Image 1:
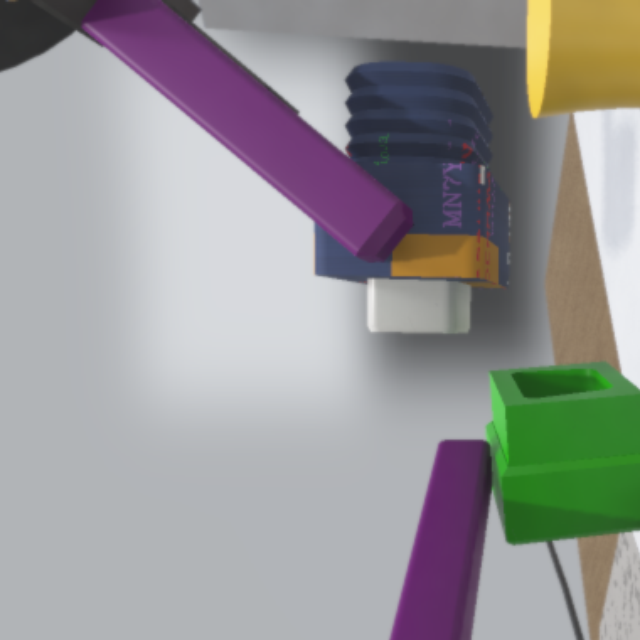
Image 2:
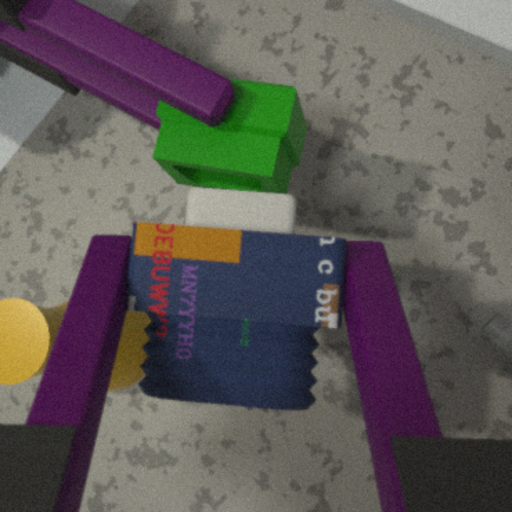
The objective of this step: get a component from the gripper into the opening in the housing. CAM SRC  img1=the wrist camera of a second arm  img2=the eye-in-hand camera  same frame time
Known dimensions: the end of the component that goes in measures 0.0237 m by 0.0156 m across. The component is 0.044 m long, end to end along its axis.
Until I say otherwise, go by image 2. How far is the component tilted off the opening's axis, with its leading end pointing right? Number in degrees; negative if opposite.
-8

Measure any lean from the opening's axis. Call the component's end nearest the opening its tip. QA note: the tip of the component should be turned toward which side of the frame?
Right

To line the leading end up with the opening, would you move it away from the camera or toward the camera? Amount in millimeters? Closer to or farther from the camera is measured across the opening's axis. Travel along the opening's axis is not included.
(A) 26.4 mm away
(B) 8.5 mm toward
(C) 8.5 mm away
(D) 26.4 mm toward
A

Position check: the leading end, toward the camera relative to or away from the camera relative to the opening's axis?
Toward

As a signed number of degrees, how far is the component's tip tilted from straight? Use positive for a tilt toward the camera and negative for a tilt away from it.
+3°

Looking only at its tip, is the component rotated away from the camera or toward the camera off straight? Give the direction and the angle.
Toward the camera, 3°

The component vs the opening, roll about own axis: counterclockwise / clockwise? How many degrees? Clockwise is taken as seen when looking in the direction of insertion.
Clockwise, 12°

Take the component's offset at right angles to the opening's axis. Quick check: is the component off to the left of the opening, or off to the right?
It's off to the right.

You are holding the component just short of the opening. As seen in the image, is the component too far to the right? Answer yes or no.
Yes

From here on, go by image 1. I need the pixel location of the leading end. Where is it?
[422, 331]

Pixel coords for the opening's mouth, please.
[560, 381]

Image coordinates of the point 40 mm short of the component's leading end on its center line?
[424, 115]

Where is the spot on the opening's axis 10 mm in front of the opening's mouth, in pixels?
[557, 326]

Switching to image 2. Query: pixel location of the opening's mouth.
[220, 180]

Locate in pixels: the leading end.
[242, 196]

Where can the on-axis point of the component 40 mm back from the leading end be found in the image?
[228, 377]

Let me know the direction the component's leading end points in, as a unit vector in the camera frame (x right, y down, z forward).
[0.08, -0.98, 0.15]

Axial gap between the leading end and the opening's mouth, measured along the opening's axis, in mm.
9.1 mm

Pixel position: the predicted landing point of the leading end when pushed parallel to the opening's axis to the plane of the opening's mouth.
[251, 158]

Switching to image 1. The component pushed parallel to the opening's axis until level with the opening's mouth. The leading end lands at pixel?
[427, 378]
